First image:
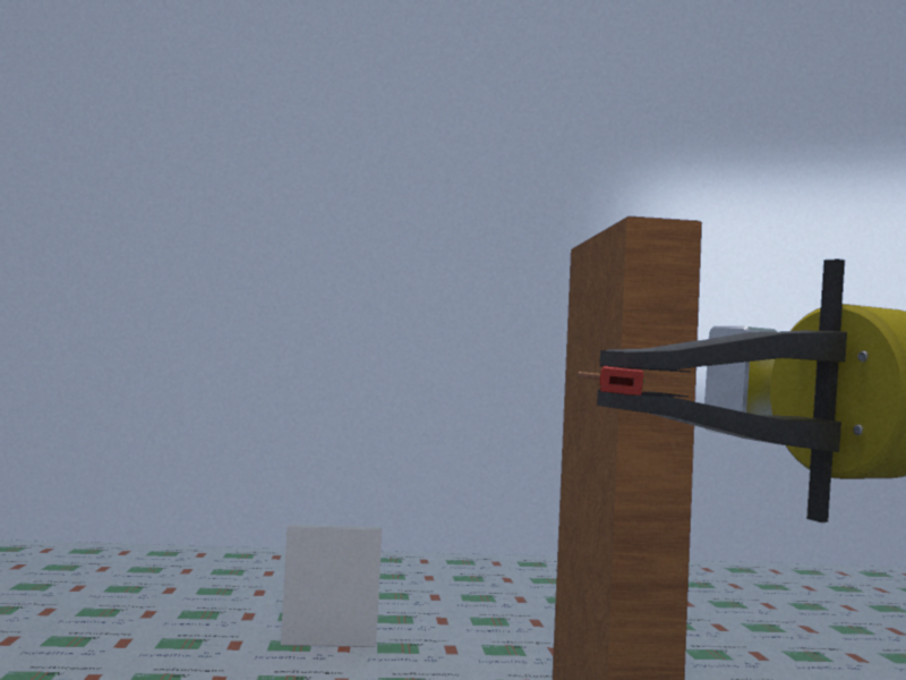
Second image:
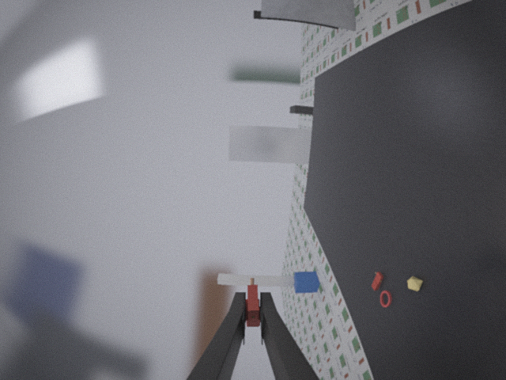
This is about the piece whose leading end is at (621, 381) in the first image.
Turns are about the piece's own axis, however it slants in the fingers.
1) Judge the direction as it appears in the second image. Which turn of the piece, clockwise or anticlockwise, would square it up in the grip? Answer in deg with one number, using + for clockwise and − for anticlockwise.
2
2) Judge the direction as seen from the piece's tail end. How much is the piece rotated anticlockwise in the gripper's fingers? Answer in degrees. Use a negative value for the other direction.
2
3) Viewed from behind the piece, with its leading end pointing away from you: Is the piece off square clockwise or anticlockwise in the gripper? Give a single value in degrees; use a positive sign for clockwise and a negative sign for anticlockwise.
-2
